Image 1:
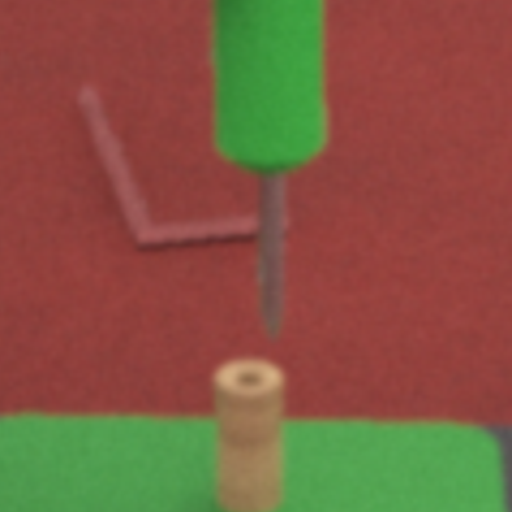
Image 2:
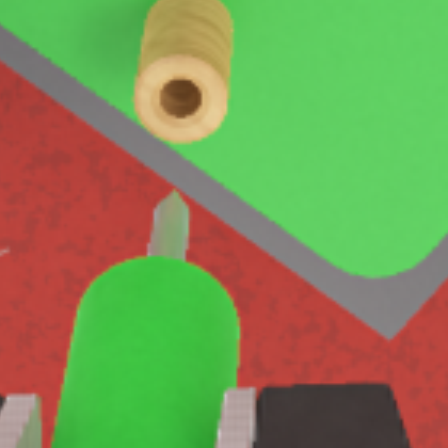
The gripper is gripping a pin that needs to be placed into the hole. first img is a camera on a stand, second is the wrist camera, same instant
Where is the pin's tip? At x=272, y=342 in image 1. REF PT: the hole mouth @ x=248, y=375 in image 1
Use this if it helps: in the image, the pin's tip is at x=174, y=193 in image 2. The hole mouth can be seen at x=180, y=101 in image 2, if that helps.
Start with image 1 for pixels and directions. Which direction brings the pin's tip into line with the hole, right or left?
left
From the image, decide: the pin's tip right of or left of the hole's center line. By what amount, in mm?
right, 3 mm
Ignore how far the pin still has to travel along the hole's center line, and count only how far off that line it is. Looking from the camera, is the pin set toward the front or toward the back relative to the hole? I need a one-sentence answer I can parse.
It is set toward the front.
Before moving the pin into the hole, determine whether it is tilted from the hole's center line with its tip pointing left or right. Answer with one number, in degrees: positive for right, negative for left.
0
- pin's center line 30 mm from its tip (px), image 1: x=268, y=72
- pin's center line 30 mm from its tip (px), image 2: x=150, y=385
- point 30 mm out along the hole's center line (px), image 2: x=159, y=275
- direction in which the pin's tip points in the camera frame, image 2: [0.04, -0.34, 0.94]
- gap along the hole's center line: 6 mm
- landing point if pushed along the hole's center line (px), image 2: x=178, y=160
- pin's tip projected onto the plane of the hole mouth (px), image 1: x=273, y=393
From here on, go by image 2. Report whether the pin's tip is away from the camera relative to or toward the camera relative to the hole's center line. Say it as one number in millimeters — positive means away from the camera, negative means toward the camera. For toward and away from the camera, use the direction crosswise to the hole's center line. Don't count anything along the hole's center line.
5
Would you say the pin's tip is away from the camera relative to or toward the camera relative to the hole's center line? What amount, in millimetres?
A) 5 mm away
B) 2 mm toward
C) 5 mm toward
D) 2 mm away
A
